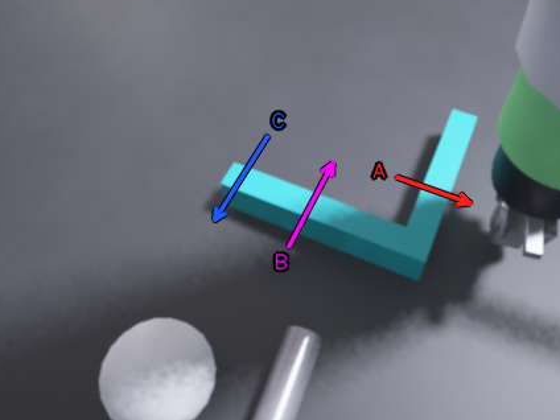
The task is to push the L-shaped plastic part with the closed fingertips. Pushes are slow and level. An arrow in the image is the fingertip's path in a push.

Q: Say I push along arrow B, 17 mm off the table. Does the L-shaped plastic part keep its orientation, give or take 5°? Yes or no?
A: No
